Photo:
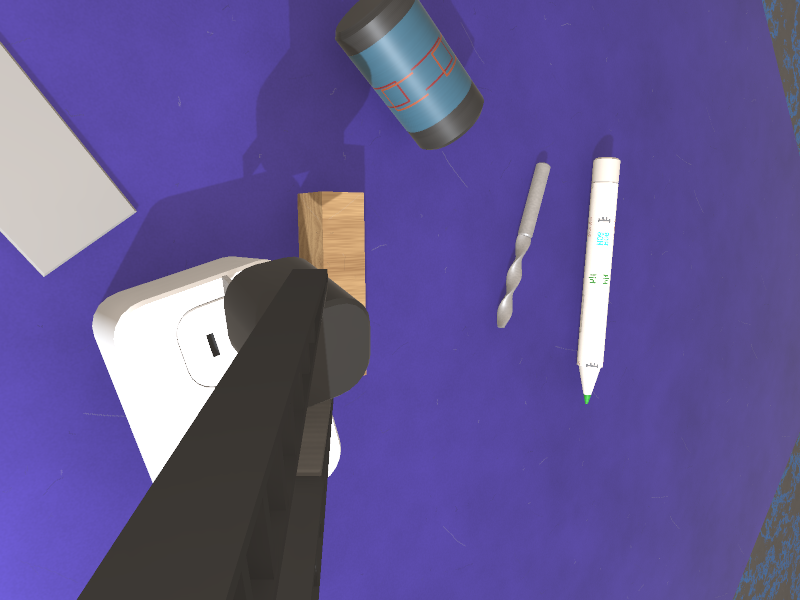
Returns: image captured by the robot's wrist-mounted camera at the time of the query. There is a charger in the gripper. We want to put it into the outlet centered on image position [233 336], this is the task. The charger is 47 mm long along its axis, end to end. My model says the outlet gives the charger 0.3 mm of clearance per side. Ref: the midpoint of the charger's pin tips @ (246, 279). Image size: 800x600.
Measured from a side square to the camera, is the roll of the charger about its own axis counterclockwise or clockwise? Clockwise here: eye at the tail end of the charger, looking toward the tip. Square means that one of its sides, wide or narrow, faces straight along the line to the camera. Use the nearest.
clockwise
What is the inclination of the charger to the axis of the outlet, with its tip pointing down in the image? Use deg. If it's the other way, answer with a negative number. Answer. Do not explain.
-18
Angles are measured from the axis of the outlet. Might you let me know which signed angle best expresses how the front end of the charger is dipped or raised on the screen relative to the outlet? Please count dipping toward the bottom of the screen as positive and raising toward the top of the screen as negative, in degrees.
-18°
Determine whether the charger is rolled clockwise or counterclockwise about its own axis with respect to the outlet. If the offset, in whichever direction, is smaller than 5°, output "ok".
ok
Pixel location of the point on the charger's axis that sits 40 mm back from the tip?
(310, 343)
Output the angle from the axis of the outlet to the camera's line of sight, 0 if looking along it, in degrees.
24°
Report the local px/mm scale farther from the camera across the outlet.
3.2
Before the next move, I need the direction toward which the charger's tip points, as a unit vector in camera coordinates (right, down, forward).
[-0.56, -0.40, 0.72]
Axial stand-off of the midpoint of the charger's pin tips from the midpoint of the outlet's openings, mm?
5.2 mm
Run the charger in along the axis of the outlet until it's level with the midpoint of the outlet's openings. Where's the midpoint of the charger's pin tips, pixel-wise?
(239, 278)
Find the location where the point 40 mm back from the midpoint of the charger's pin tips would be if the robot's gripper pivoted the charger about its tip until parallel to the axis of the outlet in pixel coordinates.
(318, 291)
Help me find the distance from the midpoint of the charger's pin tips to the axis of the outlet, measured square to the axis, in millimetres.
17.2 mm
